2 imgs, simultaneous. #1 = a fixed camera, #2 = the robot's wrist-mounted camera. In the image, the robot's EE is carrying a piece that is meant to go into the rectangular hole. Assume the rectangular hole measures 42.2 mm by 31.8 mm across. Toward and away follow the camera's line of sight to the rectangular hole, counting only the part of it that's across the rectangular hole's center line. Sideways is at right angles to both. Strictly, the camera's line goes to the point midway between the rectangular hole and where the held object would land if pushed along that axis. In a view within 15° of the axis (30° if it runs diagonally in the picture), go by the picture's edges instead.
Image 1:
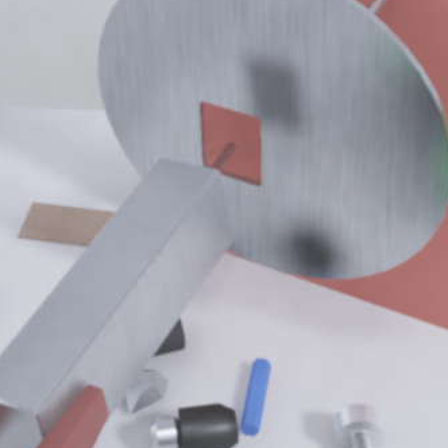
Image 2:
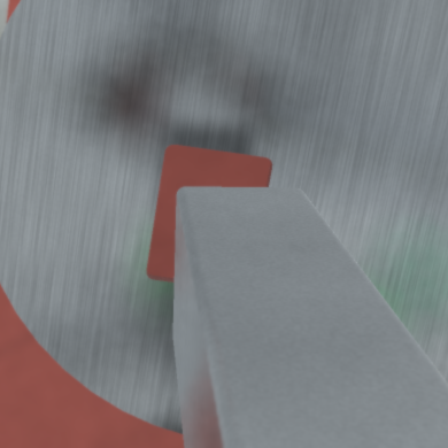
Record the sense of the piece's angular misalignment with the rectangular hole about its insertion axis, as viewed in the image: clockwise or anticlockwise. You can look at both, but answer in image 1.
anticlockwise
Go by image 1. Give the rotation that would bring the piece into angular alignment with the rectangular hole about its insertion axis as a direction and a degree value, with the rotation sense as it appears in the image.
clockwise 8 deg
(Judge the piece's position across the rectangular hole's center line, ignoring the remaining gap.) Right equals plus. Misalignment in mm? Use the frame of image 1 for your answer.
2.6 mm
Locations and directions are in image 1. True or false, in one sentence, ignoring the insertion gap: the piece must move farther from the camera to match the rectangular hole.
True, it must move farther from the camera.
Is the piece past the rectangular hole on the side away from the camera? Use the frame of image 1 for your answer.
No
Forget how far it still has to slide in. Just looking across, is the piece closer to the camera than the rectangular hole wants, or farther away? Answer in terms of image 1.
closer
